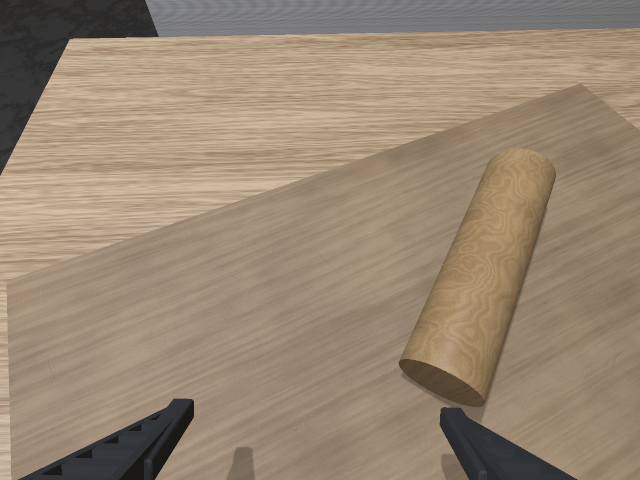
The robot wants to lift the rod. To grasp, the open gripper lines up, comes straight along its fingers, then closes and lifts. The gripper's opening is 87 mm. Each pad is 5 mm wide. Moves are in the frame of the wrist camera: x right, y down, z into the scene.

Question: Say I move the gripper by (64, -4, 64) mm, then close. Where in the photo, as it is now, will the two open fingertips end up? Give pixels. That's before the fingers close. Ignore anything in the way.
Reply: (356, 344) and (520, 349)

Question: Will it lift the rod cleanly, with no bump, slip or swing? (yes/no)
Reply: yes

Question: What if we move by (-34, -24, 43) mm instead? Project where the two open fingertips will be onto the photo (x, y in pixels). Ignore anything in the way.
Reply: (153, 315) and (337, 321)

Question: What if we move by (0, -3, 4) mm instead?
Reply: (198, 396) and (435, 403)

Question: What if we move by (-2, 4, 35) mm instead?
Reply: (215, 381) and (408, 387)

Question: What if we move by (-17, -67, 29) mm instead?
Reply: (179, 224) and (378, 230)

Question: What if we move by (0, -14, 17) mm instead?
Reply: (208, 354) and (425, 361)

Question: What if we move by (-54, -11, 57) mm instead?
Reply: (127, 335) and (297, 341)
